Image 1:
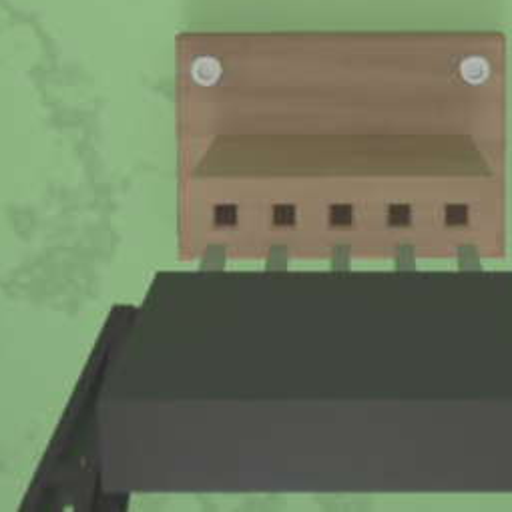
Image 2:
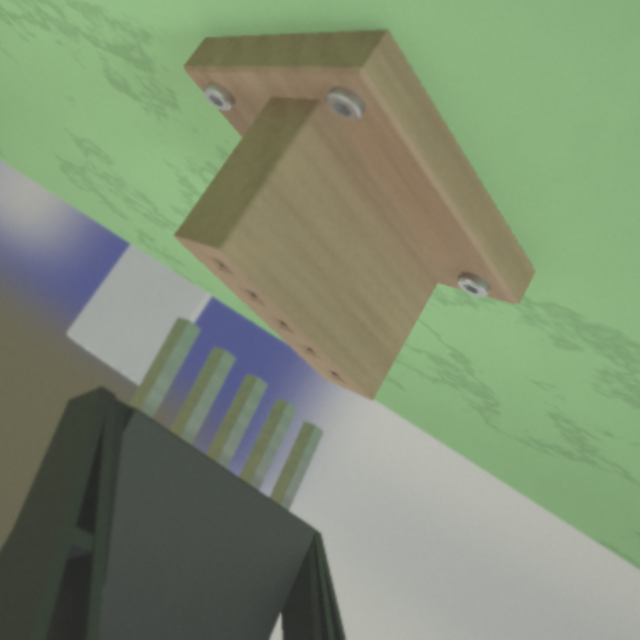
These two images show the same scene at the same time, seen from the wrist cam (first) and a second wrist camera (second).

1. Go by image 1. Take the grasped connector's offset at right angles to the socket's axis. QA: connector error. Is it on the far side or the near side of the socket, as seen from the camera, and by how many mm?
Far side, 1.9 mm
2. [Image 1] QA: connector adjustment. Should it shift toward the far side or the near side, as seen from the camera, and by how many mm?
Near side, 1.9 mm
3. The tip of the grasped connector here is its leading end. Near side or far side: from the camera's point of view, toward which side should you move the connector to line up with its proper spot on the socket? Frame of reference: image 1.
Near side
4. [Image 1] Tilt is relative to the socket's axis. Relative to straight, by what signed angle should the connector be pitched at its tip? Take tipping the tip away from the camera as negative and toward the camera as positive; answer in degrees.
-7°
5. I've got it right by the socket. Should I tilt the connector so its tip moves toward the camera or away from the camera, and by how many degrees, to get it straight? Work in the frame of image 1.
Tip away from the camera, 7°
